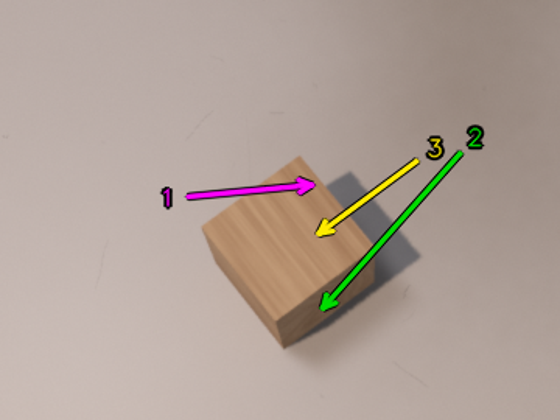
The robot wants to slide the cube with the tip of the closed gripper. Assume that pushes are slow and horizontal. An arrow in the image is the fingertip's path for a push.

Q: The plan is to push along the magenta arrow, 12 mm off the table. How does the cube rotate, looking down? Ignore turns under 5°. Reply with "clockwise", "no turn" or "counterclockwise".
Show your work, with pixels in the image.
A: The push goes from [188, 196] to [311, 185].
In the image, it goes mostly right.
The center of mass is at [291, 255]. Projected to the push's height, it's at [292, 261].
The push's line passes above the center of mass.
Pushing right, above the center of mass, turns it clockwise.
Answer: clockwise
